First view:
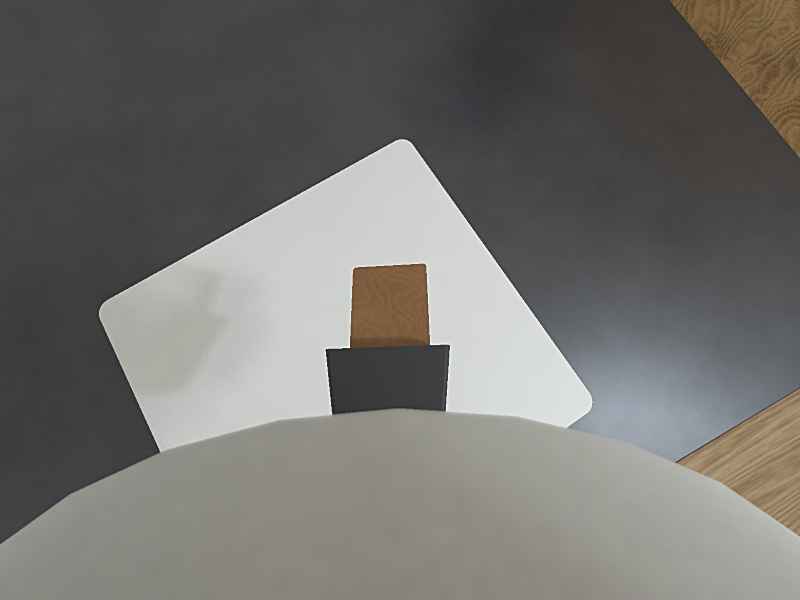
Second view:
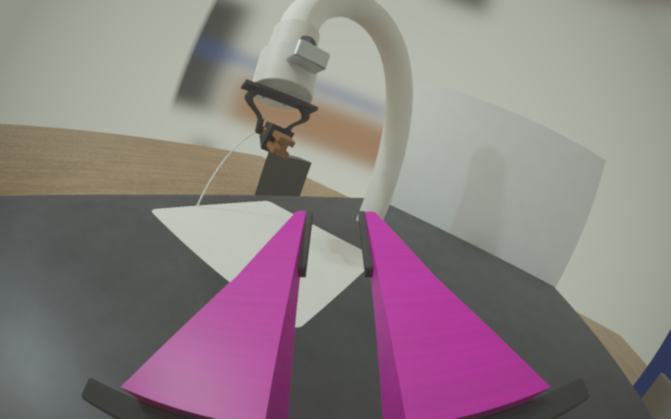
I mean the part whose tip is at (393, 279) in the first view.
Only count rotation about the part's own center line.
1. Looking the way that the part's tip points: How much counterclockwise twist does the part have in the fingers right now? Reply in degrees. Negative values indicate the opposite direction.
6
